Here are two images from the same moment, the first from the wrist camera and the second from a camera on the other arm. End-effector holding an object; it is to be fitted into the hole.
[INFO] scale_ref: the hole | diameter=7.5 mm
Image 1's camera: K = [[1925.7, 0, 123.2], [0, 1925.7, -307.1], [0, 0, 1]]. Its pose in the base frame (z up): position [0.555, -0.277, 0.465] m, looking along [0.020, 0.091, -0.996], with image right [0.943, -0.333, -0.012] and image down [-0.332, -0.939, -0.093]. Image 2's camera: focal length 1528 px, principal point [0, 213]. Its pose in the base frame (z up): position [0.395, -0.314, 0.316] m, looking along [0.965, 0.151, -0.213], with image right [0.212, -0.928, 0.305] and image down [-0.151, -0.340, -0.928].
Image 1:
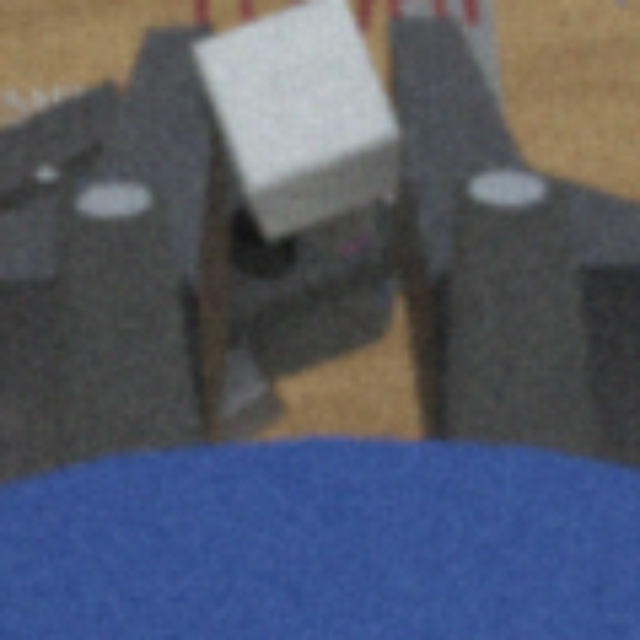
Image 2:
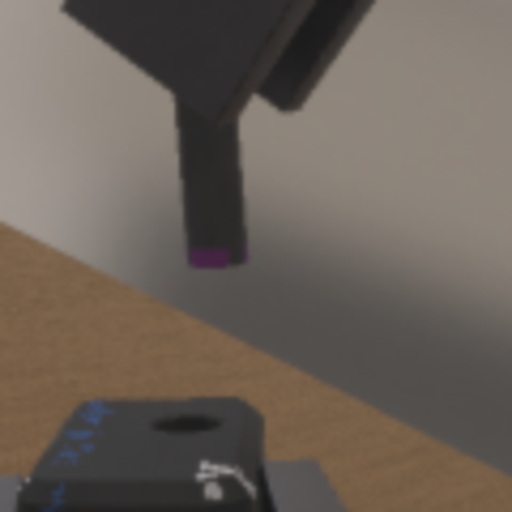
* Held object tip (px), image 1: [338, 216]
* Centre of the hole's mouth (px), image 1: [259, 241]
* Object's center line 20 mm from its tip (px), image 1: [320, 165]
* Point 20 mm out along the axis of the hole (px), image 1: [252, 195]
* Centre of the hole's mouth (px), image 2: [187, 423]
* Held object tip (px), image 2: [217, 262]
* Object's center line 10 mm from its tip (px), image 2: [210, 172]
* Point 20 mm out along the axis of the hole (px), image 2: [177, 237]
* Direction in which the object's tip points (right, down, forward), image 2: [0.10, 0.98, 0.16]
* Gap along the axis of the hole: 16.3 mm
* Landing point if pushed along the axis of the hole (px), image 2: [225, 407]
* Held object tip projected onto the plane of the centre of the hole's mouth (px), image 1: [337, 252]
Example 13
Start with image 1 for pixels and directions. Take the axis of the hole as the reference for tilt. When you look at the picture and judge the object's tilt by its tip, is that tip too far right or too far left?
The tip is too far right.
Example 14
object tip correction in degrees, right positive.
-4
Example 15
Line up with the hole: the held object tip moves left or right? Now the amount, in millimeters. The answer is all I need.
Left, 7.8 mm
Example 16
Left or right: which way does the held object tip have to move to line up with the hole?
Left
